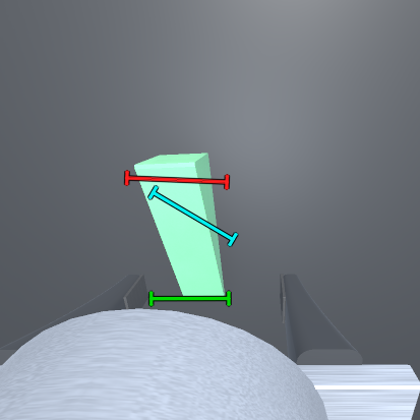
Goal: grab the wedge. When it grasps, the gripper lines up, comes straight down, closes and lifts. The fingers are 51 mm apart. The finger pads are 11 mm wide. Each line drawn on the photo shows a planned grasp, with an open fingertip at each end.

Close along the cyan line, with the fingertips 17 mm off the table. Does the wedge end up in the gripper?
No
